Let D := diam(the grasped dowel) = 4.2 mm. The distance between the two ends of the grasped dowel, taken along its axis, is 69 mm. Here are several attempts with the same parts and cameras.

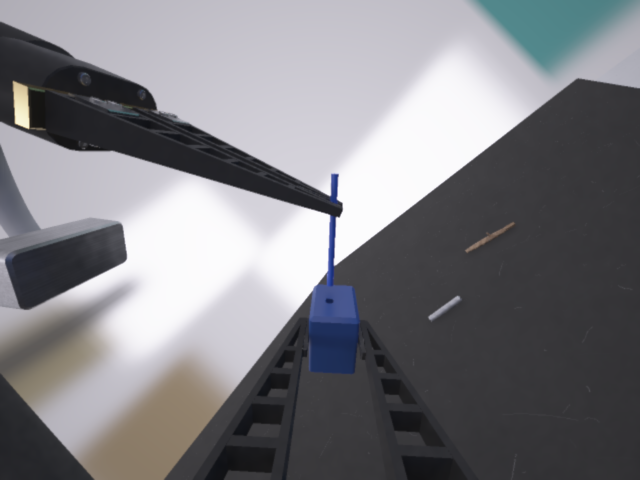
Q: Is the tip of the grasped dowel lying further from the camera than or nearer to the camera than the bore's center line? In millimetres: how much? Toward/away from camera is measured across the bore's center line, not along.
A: further, 11 mm
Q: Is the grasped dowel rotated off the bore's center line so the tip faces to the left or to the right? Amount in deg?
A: 0 degrees
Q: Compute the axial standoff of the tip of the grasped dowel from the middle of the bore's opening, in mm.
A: 4 mm

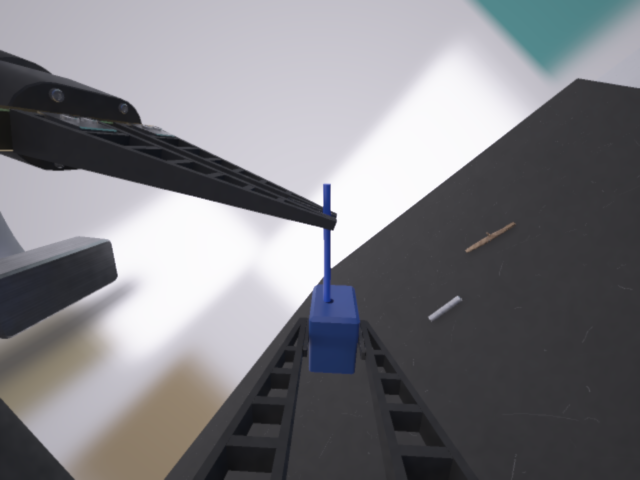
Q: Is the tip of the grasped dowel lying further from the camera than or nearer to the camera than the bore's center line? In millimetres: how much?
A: 0 mm
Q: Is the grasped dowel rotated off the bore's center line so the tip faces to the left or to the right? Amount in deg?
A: right, 2 degrees
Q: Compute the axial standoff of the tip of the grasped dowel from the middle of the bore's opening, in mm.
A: 0 mm

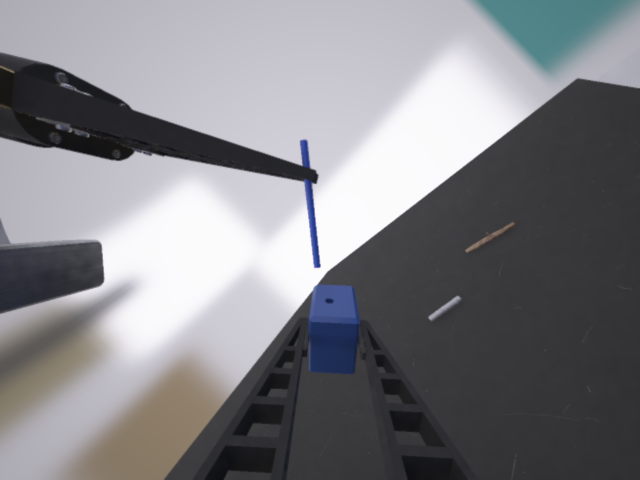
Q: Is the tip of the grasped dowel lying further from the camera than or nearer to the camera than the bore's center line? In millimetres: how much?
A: nearer, 3 mm
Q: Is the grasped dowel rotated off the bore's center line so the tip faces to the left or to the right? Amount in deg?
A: right, 8 degrees
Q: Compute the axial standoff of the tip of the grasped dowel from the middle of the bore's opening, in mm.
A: 23 mm

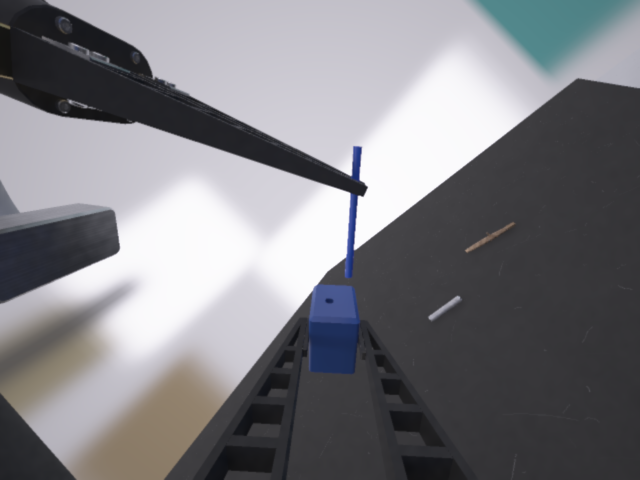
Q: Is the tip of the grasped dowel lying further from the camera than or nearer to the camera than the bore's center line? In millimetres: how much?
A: nearer, 1 mm
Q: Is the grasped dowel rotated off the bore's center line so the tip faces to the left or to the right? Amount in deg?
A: 0 degrees
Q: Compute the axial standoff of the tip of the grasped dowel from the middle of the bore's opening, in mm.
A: 18 mm

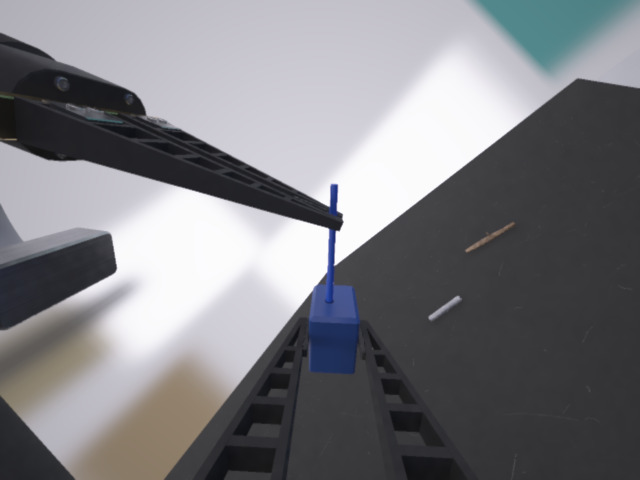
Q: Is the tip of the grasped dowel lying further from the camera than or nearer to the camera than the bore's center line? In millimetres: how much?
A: 0 mm
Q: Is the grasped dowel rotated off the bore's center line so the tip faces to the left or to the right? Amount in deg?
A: 0 degrees
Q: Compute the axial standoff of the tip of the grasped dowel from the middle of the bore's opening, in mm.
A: 0 mm

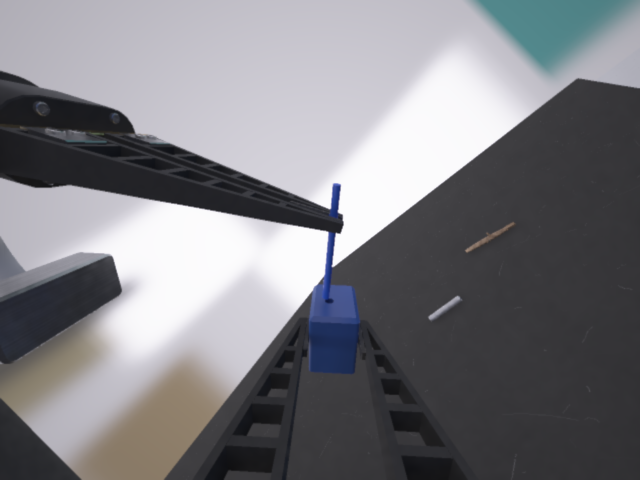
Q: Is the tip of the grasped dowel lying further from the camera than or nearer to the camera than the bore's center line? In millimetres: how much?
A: 0 mm
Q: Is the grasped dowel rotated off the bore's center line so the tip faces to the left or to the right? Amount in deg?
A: left, 3 degrees
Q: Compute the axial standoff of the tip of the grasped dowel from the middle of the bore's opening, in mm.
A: 2 mm

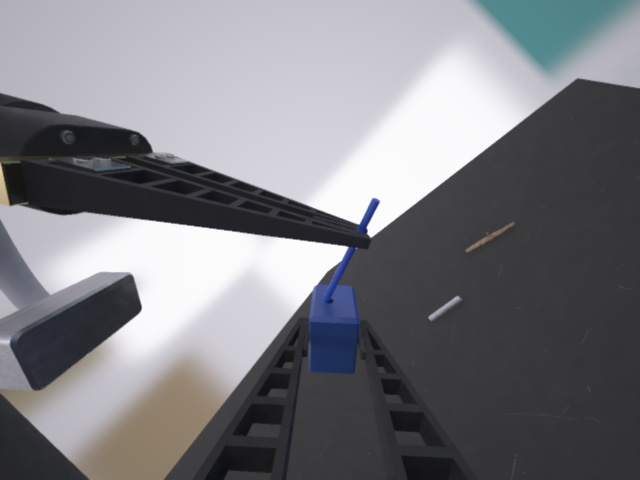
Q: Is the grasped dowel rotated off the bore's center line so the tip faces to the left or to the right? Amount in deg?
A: left, 18 degrees
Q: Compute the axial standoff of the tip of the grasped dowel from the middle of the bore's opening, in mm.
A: 1 mm

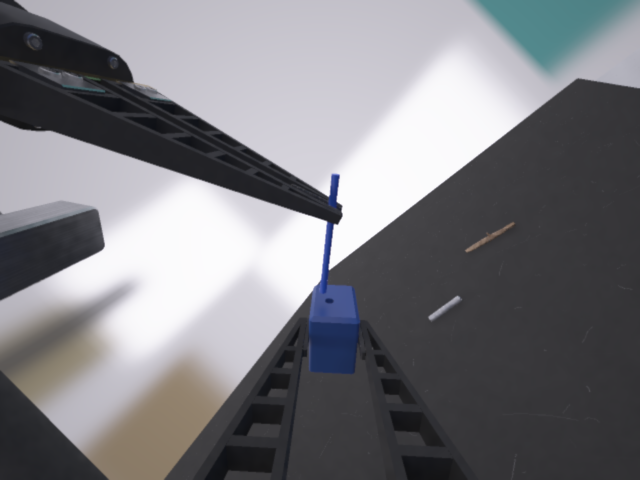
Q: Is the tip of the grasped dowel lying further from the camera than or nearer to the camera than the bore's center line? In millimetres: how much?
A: 0 mm
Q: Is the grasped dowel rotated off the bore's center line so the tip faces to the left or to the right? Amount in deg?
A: left, 4 degrees
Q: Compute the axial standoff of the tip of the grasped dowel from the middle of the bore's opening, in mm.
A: 6 mm
